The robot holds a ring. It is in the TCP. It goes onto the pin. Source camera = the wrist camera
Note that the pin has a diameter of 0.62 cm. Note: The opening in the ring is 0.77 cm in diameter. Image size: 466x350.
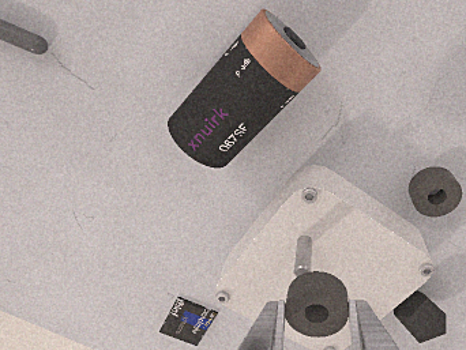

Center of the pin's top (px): (302, 273)
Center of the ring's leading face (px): (317, 294)
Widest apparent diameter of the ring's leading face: 60 px
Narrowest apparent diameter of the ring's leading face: 47 px
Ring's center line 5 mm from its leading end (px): (316, 306)
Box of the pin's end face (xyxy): [295, 268, 309, 278]
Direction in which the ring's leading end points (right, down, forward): [0.05, -0.38, 0.92]
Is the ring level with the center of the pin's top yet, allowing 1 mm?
No
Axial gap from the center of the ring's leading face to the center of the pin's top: 9 mm
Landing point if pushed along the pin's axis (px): (318, 274)
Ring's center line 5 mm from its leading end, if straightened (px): (317, 307)
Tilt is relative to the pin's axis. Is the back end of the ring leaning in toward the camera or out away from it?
toward
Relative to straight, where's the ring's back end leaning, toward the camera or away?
It's leaning toward the camera.
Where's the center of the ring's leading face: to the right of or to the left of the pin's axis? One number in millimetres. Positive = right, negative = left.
6
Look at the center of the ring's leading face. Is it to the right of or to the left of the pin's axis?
Right
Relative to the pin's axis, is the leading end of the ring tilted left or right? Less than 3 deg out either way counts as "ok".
ok
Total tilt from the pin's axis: 4 deg
